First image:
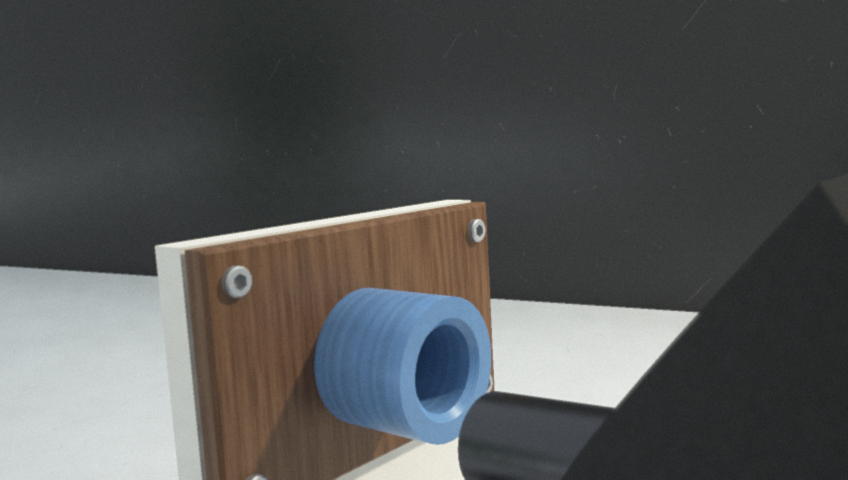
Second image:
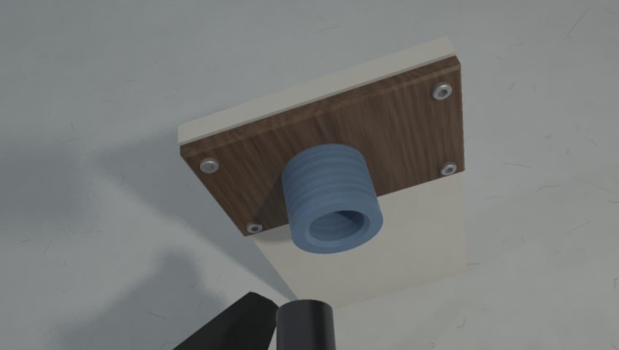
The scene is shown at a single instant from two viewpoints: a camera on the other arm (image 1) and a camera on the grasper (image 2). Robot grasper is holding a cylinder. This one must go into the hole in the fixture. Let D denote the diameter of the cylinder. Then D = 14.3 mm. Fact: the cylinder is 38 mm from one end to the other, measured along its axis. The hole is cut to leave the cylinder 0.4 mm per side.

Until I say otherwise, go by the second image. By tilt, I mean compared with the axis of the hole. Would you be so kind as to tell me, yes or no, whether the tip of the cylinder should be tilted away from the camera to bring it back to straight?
No
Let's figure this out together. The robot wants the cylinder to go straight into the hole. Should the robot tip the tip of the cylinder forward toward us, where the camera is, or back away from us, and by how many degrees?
Forward toward us, 4 degrees.
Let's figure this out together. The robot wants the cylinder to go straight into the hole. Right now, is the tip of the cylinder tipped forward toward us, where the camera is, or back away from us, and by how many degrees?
Back away from us, 4 degrees.
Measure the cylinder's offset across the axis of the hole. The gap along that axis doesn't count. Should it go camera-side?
Yes.
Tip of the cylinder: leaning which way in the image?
Right
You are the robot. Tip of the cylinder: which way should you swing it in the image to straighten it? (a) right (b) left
b
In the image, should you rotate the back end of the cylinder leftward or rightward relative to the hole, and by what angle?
Rightward, 6°
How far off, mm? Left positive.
12.6 mm
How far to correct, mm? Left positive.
-12.6 mm
